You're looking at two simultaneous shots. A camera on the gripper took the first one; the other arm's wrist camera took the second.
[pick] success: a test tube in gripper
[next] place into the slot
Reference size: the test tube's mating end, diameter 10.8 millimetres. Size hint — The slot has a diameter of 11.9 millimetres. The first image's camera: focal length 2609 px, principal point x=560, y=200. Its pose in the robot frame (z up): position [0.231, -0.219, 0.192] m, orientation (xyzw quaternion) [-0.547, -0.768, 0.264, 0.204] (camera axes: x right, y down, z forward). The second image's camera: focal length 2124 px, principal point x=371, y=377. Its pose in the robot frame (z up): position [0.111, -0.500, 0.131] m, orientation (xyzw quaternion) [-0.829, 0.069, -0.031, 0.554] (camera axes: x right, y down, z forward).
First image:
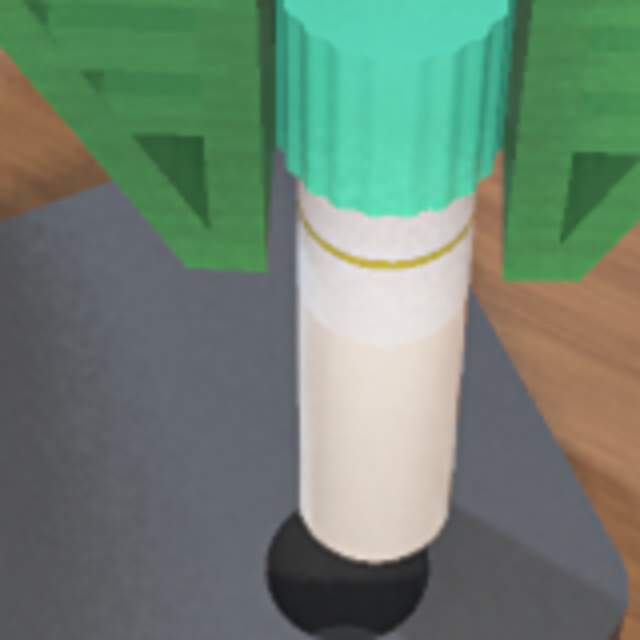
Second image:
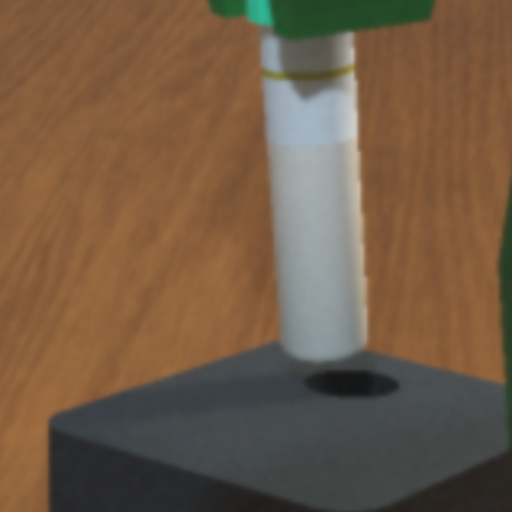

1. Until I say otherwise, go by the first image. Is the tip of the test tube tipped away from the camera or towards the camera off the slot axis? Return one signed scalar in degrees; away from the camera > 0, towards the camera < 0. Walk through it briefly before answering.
If it were straight, the test tube would be seen about 26° from end-on
It's seen about 32° from end-on
Its tail end leans 32 - 26 = 6° away from the camera, so its tip points towards the camera
Answer: -6
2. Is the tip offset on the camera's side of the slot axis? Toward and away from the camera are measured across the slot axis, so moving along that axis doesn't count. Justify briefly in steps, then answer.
The first image: tip at x=374, y=502, slot at x=347, y=567
The second image: tip at x=324, y=348, slot at x=352, y=383
Let g be the gap along the axis, d the offset away from the first image's camera, and s the offset to the right in the first image
s ≈ 1.8 mm
In the first image it looks 4.6 mm out along the axis: 0.42 g + 0.91 d - 0.01 s = 4.6
In the second image it looks 4.2 mm out along the axis: 0.95 g - 0.14 d + 0.26 s = 4.2
Solving: g = 4.4 mm, d = 3.1 mm
Answer: No
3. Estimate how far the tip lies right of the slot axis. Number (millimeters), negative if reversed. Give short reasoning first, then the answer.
Tip at x=374, y=502, slot at x=347, y=567
Gap along the axis ≈ 4.4 mm
Pushed straight in, it lands at x=373, y=529
Its miss has a component of 24.5 px right
Scale that way ≈ 13.84 px/mm
Offset = 24.5 / 13.84 = 1.8 mm
Answer: 1.8
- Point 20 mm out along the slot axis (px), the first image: x=351, y=438
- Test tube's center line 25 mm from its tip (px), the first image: x=383, y=292
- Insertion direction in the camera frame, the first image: [-0.08, 0.54, 0.84]
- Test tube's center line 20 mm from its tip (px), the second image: x=315, y=190
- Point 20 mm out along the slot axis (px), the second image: x=358, y=225
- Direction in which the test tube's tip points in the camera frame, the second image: [0.05, 0.94, 0.34]
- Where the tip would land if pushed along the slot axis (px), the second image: x=323, y=382
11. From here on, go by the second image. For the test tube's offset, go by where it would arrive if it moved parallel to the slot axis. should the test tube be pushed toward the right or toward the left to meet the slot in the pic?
toward the right
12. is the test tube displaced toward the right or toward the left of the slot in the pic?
toward the left
